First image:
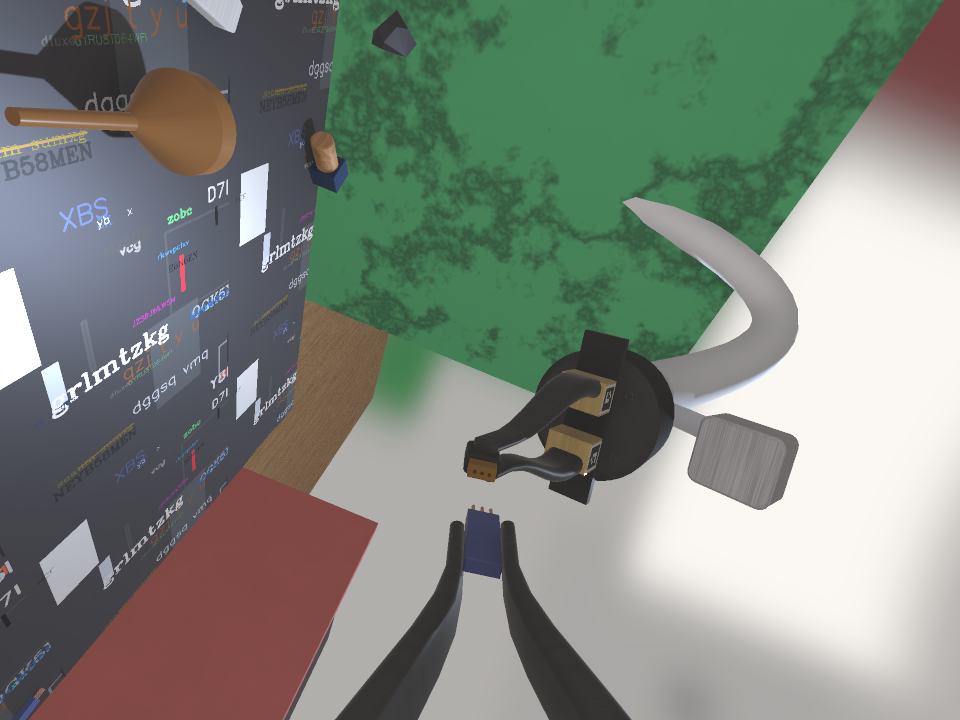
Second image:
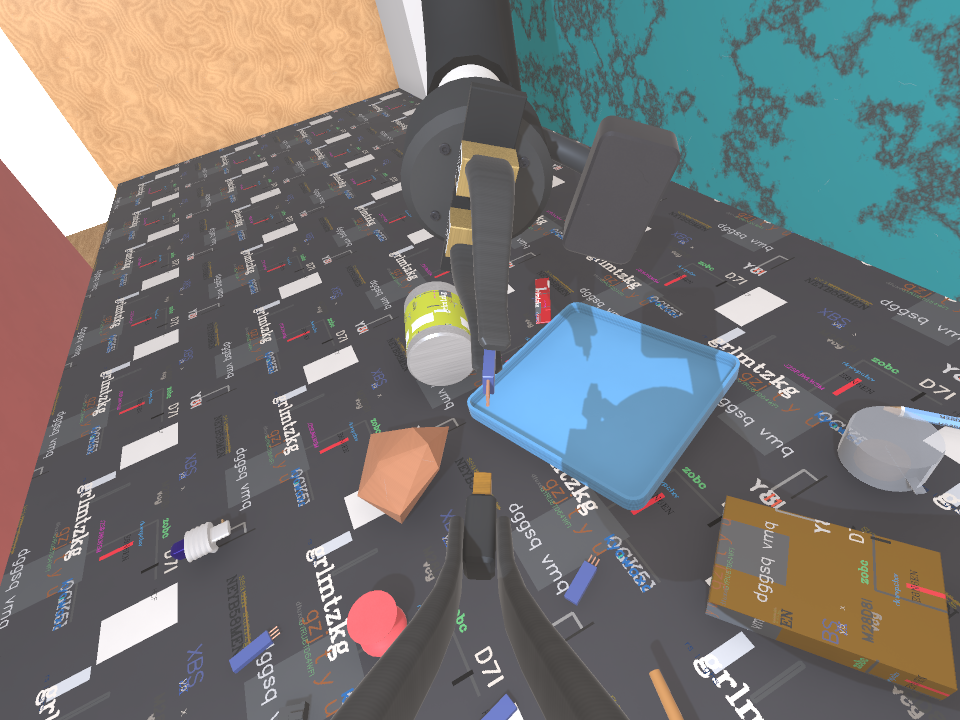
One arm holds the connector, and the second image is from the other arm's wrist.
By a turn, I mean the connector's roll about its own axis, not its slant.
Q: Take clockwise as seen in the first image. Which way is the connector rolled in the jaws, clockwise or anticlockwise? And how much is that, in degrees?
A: 13° clockwise

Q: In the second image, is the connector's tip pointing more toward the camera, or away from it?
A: toward

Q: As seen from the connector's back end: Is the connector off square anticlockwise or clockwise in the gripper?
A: clockwise

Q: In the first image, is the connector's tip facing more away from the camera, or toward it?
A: away
